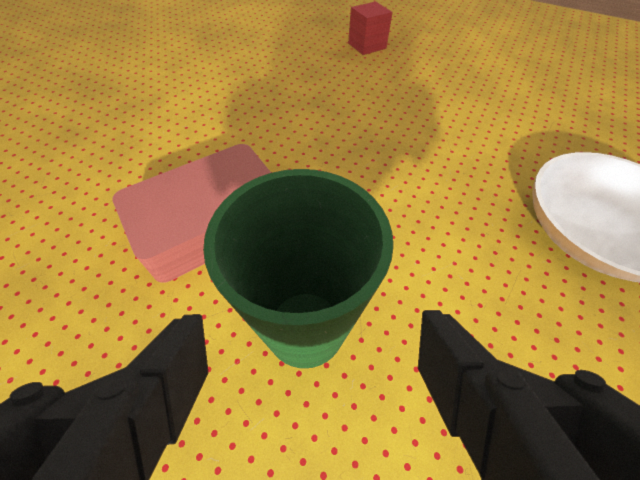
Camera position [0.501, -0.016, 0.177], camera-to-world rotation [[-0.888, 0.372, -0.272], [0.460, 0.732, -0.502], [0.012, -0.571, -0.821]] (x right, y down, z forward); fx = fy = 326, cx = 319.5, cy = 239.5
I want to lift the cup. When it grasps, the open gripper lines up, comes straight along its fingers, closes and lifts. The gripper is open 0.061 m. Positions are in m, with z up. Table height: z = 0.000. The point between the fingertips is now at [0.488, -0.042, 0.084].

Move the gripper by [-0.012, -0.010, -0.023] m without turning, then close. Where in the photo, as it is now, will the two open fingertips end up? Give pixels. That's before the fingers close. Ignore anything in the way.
[247, 325] and [412, 322]

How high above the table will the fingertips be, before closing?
0.060 m

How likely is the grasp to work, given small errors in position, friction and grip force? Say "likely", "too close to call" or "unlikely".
unlikely

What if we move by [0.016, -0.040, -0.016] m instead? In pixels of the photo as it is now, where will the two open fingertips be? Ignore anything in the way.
[144, 281] and [309, 279]

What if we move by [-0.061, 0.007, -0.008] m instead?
[392, 288] and [566, 286]
